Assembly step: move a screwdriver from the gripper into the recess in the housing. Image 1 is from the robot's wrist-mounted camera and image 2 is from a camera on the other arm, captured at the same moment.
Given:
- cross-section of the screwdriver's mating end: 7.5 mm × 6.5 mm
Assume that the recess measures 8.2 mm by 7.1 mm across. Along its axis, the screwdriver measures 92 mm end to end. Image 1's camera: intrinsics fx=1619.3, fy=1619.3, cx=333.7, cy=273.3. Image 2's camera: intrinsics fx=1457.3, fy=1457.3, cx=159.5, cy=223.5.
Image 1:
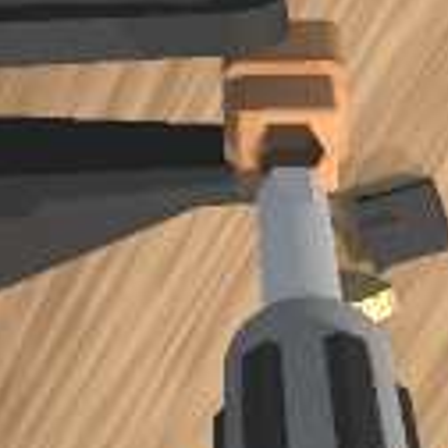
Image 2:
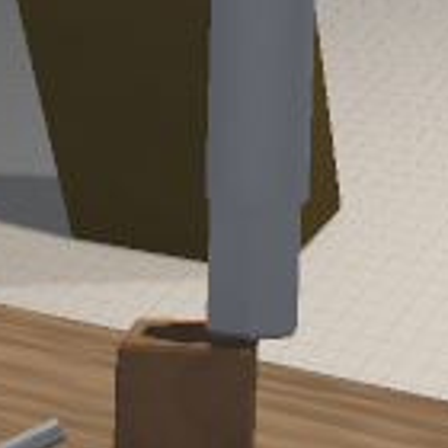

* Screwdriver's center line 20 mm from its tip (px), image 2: (261, 60)
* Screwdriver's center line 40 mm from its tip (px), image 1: (311, 393)
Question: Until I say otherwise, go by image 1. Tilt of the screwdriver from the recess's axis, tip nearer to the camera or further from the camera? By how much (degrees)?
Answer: Further, 0.2 degrees
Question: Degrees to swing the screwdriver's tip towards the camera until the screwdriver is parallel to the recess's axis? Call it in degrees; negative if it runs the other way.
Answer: 0.2
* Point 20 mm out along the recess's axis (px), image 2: (199, 61)
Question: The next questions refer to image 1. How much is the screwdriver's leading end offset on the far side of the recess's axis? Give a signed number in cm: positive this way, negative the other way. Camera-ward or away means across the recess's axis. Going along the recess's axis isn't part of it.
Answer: 0.46
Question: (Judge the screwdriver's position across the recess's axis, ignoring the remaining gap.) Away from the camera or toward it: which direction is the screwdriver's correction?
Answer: Toward the camera.
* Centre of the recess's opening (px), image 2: (190, 332)
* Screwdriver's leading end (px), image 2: (252, 332)
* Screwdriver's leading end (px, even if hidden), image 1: (291, 192)
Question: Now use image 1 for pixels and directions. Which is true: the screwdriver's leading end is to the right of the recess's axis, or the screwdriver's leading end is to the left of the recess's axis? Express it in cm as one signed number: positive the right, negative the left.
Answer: 0.01
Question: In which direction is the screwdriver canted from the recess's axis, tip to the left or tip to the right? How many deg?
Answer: Left, 0.8 degrees
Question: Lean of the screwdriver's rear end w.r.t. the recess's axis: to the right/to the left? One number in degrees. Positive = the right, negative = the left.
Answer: 0.8
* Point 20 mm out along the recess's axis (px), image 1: (293, 239)
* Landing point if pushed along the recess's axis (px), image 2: (252, 334)
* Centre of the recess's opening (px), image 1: (287, 152)
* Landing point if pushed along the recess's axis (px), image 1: (291, 191)
